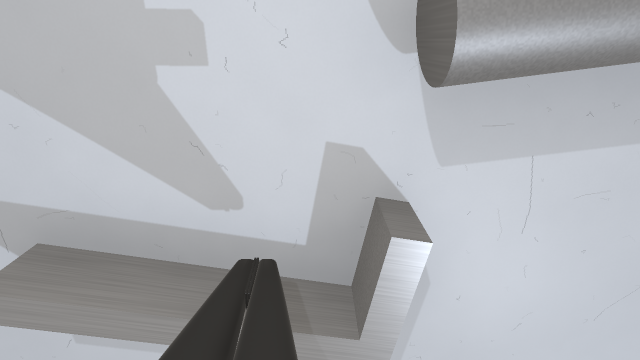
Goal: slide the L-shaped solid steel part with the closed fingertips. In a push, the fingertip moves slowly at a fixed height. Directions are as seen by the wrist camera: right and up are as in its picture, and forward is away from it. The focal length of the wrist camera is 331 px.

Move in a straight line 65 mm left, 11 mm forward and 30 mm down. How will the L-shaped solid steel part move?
It slides, and turns counterclockwise by about 15° (seen from above).

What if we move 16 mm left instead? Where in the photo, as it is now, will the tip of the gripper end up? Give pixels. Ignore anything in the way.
[217, 265]

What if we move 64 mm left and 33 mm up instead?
[93, 180]

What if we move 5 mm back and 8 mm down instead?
[254, 289]

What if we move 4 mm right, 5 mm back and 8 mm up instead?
[266, 246]

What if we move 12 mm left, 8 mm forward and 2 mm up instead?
[232, 256]
